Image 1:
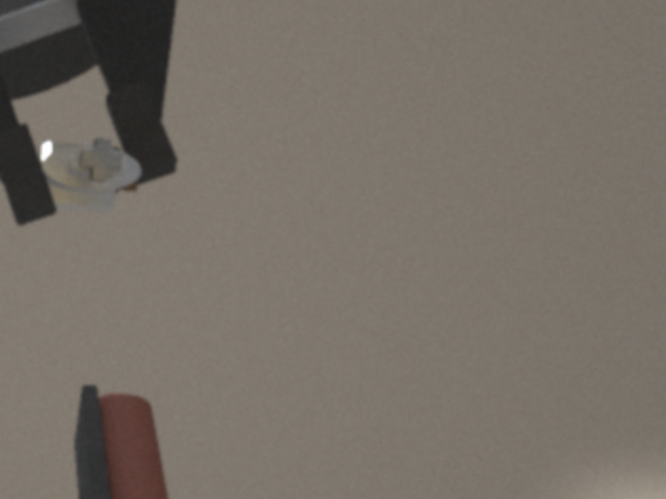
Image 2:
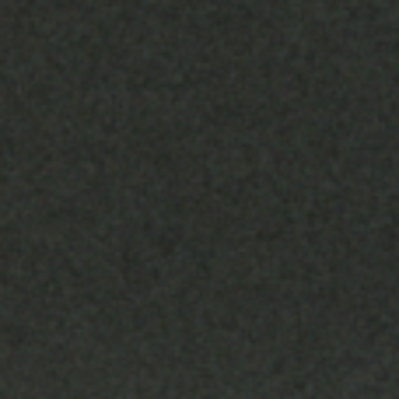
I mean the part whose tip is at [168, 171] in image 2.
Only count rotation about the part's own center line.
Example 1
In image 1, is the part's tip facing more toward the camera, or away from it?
Toward

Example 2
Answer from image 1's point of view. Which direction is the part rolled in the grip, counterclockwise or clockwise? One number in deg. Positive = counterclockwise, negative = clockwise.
-24
